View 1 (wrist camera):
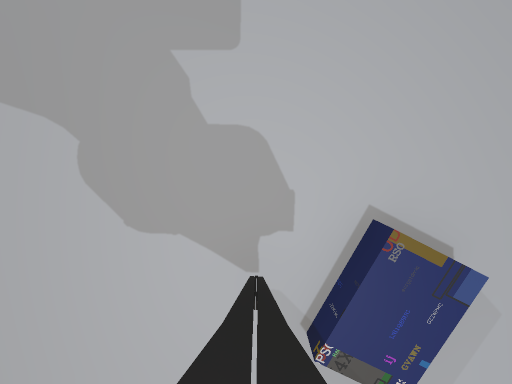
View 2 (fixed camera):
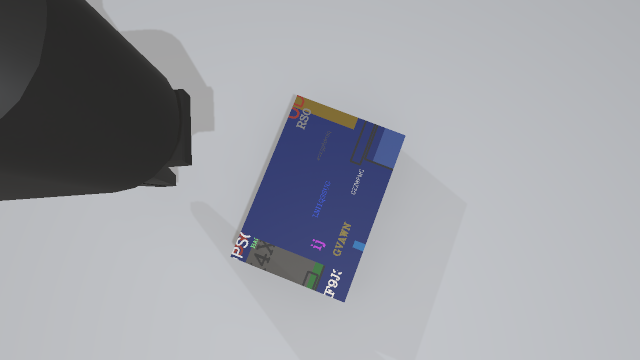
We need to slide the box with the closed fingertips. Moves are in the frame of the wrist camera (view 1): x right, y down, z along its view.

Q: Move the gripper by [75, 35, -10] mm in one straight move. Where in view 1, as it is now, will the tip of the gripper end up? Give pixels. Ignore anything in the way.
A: [394, 350]

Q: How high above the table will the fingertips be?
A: 21 mm

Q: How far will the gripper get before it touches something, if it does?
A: About 42 mm

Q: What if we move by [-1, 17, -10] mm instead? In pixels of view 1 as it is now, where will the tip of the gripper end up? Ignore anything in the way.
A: [255, 317]

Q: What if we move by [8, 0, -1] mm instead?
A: [269, 280]
